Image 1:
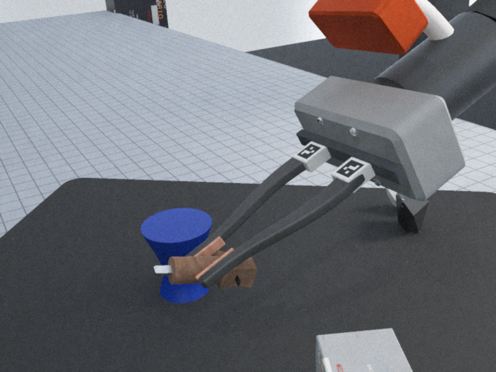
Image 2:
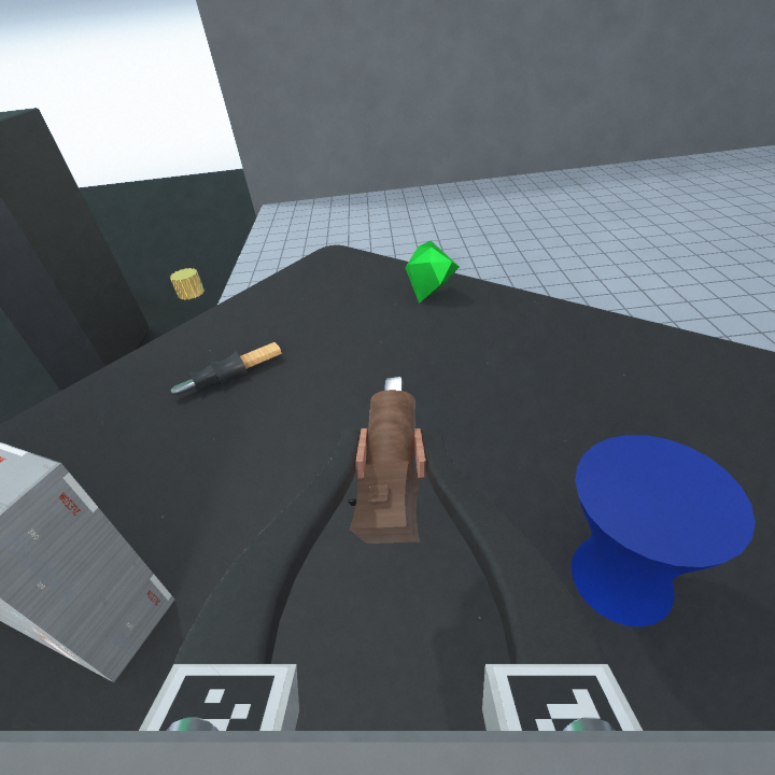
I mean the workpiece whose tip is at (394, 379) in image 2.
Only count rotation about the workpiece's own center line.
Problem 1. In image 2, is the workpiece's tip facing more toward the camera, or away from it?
away

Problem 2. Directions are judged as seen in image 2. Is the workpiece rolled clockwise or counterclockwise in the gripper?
counterclockwise

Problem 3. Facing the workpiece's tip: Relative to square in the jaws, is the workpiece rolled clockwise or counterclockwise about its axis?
clockwise

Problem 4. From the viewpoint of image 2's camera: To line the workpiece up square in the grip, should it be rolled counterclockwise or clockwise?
clockwise
